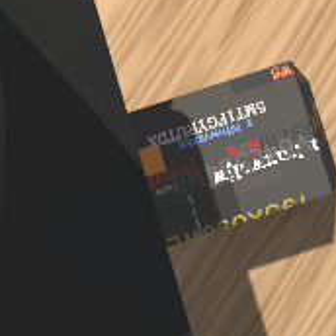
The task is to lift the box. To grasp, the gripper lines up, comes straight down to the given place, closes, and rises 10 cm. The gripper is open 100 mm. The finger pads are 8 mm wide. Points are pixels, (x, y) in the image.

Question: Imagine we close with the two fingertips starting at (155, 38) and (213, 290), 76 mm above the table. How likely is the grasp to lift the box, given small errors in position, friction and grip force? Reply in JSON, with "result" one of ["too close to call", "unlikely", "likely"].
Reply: {"result": "too close to call"}
